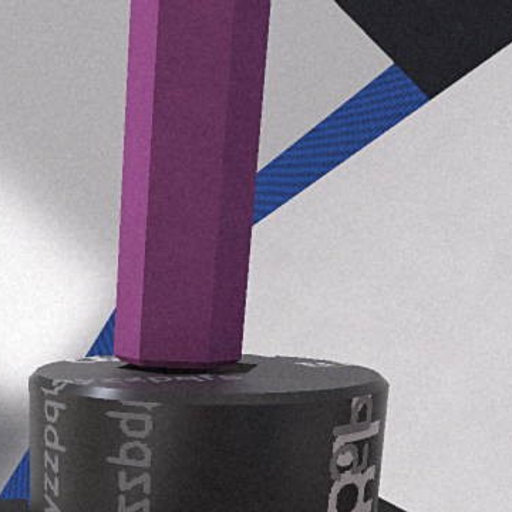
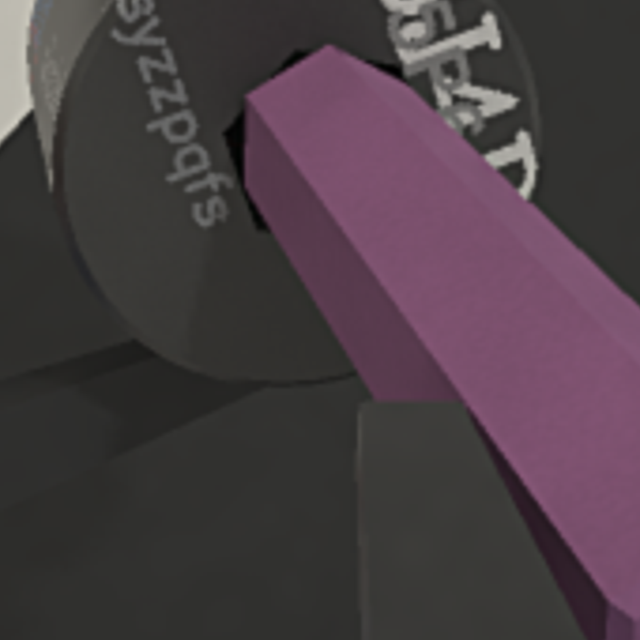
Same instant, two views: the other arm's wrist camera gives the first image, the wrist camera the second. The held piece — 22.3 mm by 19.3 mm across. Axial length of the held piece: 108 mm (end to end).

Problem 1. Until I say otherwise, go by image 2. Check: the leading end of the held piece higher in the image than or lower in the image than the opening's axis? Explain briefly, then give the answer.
Tip at [324, 133], opening at [328, 149]
Gap along the axis ≈ 0.6 mm
Pushed straight in, it lands at [323, 132]
Its miss has a component of 16.9 px toward the top of the picture
Scale that way ≈ 8.16 px/mm
Offset = 16.9 / 8.16 = 2.1 mm
Answer: Higher
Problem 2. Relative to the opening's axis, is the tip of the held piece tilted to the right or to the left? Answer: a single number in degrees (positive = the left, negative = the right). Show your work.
Tip at [324, 133]
50 mm back along its center line: [458, 300]
If it were straight, that would be at [442, 286]
The difference has a component of 17.1 px to the right
At about 10.78 px/mm, that's 17.1 / 10.78 = 1.6 mm
Its tail end leans asin(1.6 / 50) = 2° that way, so its tip points to the left
Answer: 2
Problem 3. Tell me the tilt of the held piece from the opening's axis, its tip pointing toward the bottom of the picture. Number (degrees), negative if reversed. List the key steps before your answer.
Tip at [324, 133]
50 mm back along its center line: [458, 300]
If it were straight, that would be at [442, 286]
The difference has a component of 14.4 px toward the bottom of the picture
At about 10.31 px/mm, that's 14.4 / 10.31 = 1.4 mm
Its tail end leans asin(1.4 / 50) = 2° that way, so its tip points toward the top of the picture
Answer: -2
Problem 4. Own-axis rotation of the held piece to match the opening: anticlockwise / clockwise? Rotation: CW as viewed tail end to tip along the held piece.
Anticlockwise
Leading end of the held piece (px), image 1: [175, 363]
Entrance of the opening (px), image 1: [187, 366]
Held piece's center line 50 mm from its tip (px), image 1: [194, 65]
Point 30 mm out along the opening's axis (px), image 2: [392, 233]
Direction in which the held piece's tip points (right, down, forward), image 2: [-0.13, -0.33, 0.93]
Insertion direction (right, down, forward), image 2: [-0.10, -0.31, 0.95]
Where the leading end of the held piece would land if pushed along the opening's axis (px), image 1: [175, 366]
